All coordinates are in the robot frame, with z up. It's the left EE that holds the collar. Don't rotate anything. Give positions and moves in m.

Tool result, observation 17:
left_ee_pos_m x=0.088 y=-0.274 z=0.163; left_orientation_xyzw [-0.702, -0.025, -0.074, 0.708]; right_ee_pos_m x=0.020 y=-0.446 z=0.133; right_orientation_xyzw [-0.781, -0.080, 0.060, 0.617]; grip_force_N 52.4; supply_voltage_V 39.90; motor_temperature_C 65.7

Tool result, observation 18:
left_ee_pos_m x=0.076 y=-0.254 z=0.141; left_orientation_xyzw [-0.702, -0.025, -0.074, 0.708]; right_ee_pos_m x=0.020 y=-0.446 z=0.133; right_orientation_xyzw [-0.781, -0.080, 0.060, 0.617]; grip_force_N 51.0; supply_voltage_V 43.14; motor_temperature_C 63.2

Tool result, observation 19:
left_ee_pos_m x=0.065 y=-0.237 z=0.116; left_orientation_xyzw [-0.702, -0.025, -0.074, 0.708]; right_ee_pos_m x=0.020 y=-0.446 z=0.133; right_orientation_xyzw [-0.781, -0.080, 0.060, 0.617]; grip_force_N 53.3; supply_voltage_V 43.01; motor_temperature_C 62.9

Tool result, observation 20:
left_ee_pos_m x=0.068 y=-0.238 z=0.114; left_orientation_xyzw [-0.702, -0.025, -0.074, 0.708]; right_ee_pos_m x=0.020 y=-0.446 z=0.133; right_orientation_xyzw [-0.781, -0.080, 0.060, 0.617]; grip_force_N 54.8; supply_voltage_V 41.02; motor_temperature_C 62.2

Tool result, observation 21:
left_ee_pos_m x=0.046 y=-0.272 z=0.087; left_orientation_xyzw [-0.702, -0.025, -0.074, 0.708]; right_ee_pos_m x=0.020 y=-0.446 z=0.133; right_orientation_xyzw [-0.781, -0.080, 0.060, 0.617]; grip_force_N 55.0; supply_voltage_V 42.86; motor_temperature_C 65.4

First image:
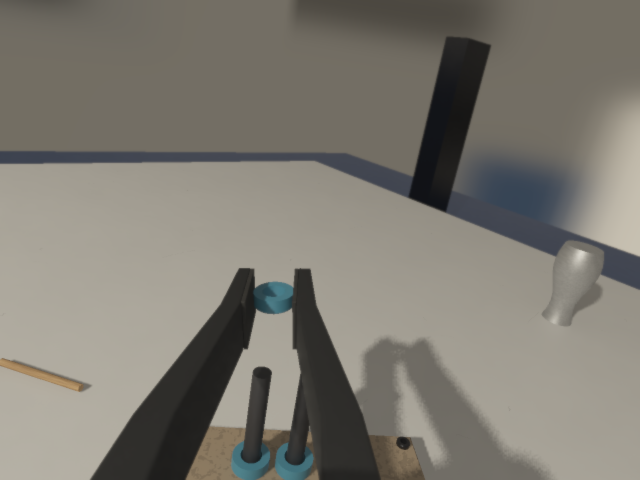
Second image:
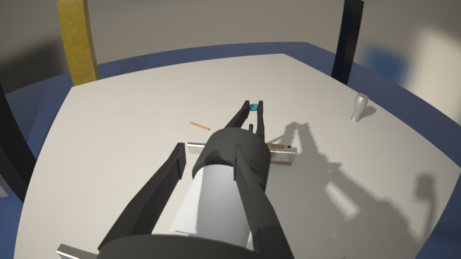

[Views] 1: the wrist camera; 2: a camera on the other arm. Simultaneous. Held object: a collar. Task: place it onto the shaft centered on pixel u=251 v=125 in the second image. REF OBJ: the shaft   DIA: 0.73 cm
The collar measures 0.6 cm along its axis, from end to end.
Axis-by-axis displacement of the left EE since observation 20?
x=-0.022 y=-0.034 z=-0.027
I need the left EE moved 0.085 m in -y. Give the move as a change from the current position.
x=0.000 y=-0.085 z=0.000
